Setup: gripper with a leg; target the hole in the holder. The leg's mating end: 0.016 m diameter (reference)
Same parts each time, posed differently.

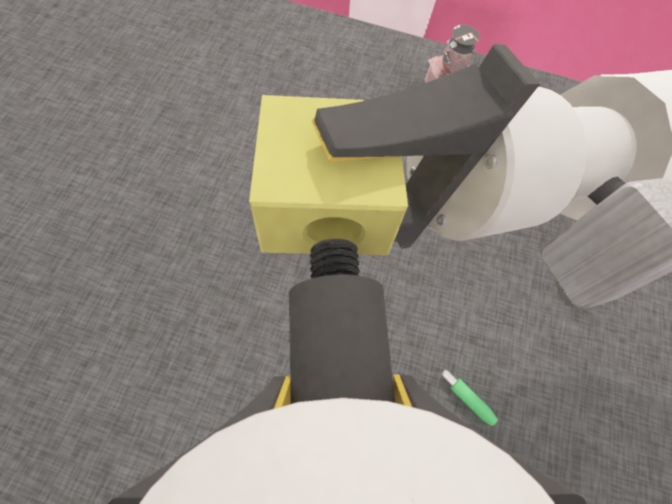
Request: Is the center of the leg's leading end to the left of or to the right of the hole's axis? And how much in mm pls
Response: Left, 0.1 mm
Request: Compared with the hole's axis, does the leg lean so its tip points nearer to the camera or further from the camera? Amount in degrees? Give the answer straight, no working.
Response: Nearer, 2.2 deg
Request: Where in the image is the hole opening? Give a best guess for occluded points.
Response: (333, 234)
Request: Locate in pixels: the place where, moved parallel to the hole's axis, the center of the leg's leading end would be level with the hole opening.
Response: (333, 243)

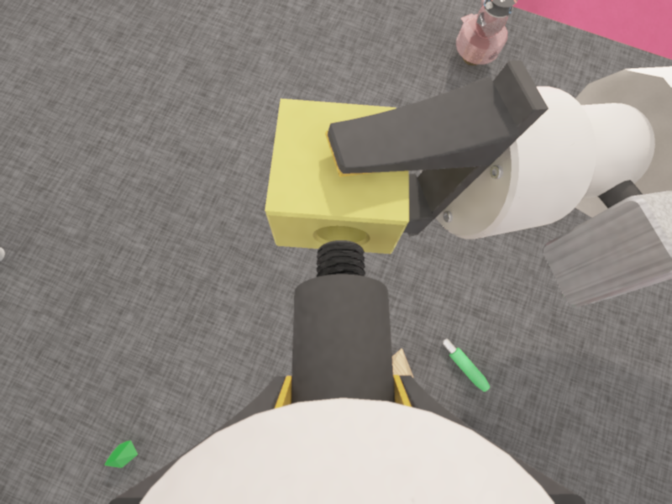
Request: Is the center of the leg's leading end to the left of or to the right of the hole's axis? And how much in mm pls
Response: 0.0 mm
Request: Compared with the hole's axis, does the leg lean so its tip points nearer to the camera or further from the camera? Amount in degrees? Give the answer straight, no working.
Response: Further, 8.6 deg
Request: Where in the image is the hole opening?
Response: (341, 237)
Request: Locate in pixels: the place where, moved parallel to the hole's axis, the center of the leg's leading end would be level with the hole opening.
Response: (341, 232)

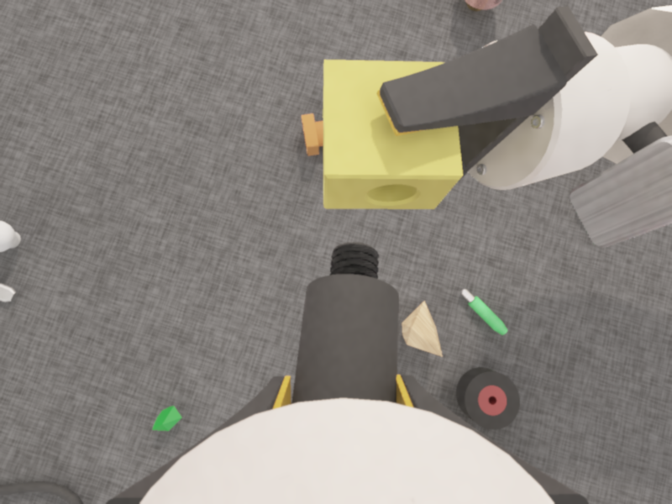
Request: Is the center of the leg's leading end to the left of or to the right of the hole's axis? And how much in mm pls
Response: Left, 13.4 mm
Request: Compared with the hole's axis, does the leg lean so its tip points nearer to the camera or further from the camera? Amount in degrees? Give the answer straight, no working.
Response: Further, 16.7 deg
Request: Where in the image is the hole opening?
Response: (392, 195)
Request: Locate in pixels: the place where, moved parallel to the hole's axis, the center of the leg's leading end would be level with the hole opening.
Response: (353, 191)

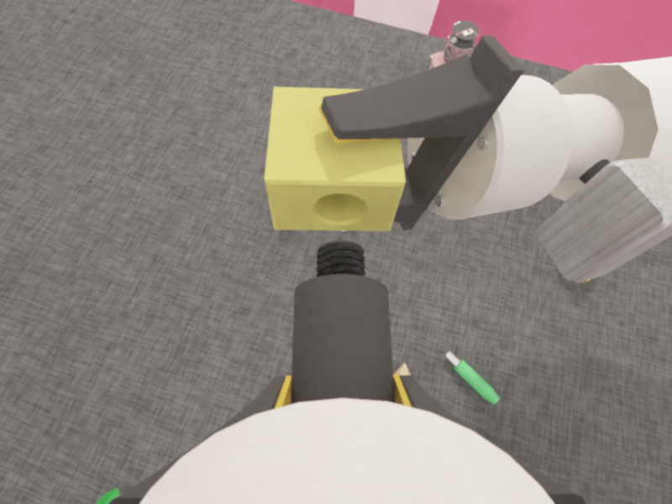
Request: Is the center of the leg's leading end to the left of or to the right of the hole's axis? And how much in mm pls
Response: 0.0 mm
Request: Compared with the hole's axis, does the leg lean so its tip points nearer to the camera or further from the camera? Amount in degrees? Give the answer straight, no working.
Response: 0.0 deg
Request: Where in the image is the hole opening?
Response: (339, 210)
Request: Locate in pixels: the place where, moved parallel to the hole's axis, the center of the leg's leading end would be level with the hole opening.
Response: (339, 210)

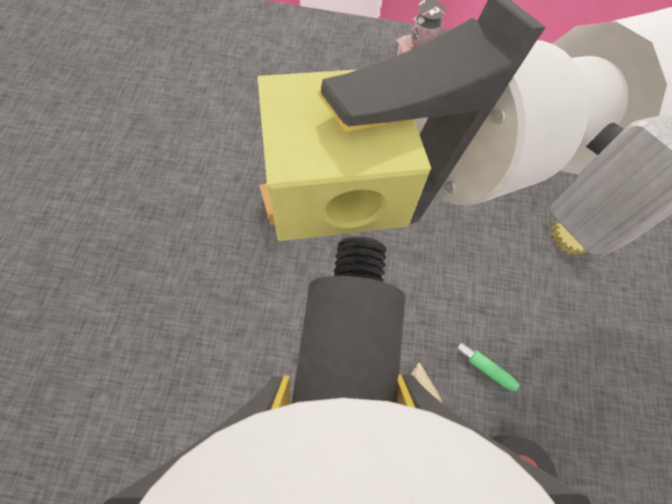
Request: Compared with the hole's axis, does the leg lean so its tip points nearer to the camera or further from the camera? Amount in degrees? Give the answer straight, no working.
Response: Nearer, 4.1 deg
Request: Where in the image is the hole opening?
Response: (354, 210)
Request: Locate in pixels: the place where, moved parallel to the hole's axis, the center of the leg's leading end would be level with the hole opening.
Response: (357, 226)

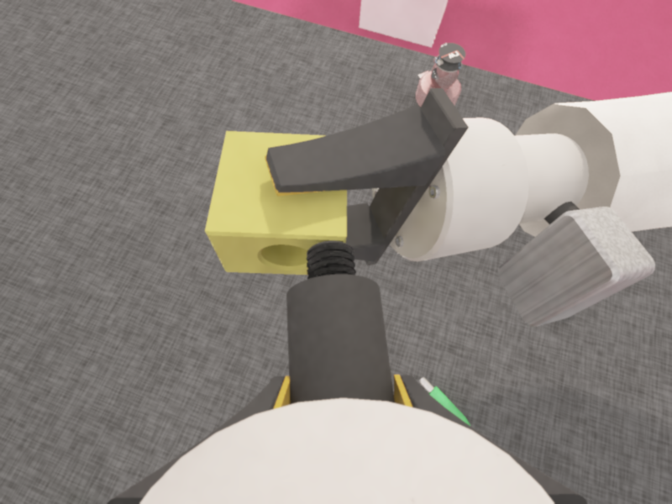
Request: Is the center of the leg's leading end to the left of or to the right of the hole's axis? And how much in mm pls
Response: Right, 14.7 mm
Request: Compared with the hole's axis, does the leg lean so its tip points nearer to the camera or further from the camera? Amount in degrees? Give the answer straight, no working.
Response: Further, 0.9 deg
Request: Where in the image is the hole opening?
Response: (286, 258)
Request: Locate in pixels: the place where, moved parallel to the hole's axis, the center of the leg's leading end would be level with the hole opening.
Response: (329, 248)

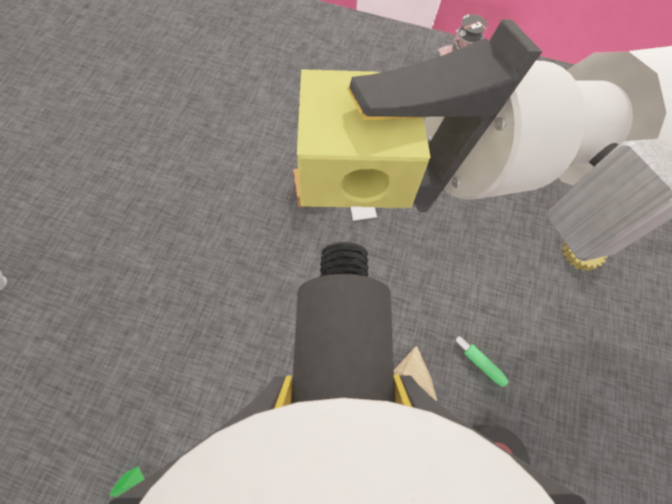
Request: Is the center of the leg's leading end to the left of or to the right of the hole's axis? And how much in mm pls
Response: Left, 8.3 mm
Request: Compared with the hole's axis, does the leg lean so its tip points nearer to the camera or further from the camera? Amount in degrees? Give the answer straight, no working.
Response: Further, 1.6 deg
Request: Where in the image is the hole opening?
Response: (365, 186)
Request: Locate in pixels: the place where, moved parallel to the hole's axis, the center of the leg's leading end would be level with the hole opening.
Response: (343, 186)

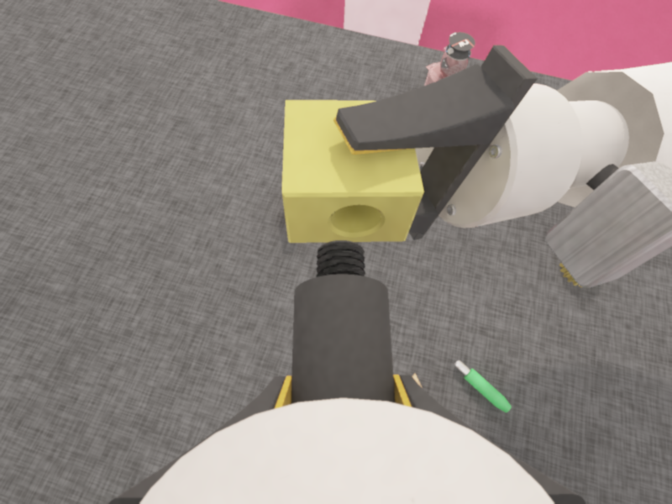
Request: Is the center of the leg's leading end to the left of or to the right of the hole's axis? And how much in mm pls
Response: Left, 6.0 mm
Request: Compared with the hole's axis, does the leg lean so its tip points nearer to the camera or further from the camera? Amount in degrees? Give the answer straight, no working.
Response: Nearer, 1.5 deg
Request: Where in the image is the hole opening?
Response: (356, 222)
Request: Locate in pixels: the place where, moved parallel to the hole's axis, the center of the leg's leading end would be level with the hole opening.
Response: (338, 221)
